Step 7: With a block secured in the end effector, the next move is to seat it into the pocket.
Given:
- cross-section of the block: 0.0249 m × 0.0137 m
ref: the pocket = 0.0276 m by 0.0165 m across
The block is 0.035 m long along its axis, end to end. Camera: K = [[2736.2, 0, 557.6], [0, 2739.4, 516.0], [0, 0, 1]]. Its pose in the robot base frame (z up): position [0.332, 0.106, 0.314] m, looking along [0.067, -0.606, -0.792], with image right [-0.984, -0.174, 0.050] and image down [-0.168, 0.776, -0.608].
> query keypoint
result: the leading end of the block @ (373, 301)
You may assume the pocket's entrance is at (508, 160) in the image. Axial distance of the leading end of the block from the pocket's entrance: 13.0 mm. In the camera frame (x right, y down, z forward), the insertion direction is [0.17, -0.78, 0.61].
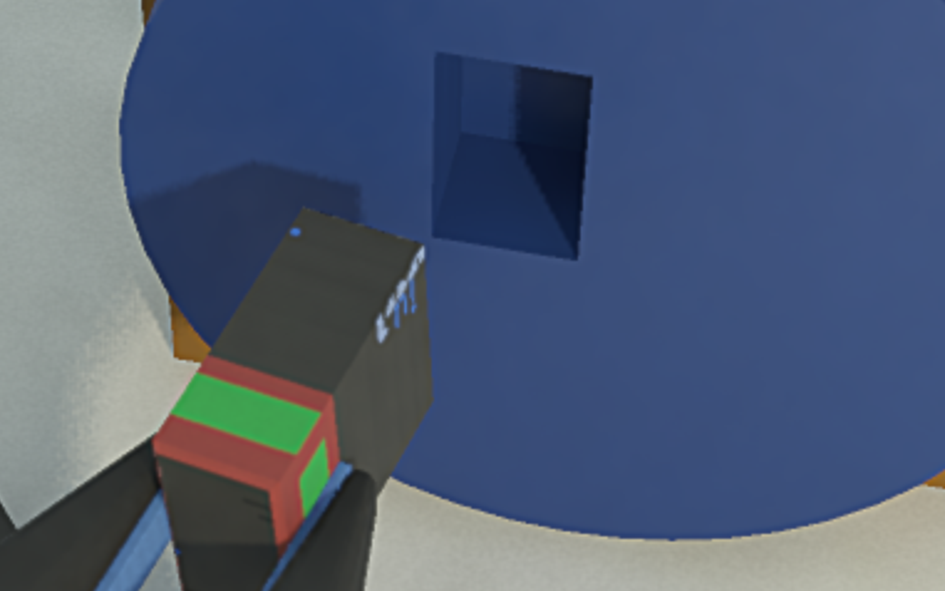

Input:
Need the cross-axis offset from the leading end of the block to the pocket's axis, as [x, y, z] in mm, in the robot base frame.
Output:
[-11.9, 0.0, 11.1]

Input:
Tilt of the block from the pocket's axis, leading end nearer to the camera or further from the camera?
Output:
Nearer

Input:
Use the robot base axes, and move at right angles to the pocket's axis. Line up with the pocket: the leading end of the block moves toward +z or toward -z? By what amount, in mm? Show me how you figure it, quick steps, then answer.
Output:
Move to the right ≈ 9.8 mm, along [-0.99, 0.00, -0.17]
Move further from the camera ≈ -13.0 mm, along [0.17, 0.00, -0.99]
z: 9.8 × -0.17 + -13.0 × -0.99 = 11.2 mm
Answer: +z, 11.2 mm

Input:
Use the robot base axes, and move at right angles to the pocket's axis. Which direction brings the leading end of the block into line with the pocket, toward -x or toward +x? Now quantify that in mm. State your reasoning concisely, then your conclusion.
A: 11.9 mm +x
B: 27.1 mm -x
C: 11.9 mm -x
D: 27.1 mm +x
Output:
Move to the right ≈ 9.8 mm, along [-0.99, 0.00, -0.17]
Move further from the camera ≈ -13.0 mm, along [0.17, 0.00, -0.99]
x: 9.8 × -0.99 + -13.0 × 0.17 = -11.9 mm
Answer: C

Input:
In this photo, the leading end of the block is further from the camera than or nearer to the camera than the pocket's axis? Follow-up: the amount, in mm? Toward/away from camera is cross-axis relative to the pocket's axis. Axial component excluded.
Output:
Further, 13.0 mm

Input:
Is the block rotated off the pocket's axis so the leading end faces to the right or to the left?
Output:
Right

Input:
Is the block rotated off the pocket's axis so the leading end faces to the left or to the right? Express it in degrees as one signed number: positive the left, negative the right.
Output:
-12

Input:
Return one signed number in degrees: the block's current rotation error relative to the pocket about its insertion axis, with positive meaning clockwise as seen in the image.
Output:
-3

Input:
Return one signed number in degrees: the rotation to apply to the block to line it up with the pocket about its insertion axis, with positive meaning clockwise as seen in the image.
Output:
3

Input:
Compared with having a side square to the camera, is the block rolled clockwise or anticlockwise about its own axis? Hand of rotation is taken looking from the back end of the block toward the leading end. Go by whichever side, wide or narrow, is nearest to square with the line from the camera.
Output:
Anticlockwise

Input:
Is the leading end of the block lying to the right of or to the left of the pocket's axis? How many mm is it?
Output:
Left, 9.8 mm

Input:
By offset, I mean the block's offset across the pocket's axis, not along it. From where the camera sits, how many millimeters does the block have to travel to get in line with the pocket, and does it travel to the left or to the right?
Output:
9.8 mm, to the right

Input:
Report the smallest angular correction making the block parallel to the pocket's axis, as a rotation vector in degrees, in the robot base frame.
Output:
[1, 0, 12]

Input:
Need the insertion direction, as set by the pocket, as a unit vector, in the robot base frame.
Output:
[0.00, -1.00, 0.00]

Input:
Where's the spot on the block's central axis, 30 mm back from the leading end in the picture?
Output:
(247, 507)

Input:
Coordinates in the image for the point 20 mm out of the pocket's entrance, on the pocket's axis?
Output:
(472, 297)

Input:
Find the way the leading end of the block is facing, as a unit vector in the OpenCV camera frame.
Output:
[0.38, -0.73, 0.56]

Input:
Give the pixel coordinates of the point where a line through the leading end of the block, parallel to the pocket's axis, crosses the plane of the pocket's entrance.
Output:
(398, 215)

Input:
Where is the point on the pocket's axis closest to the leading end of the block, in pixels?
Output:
(485, 248)
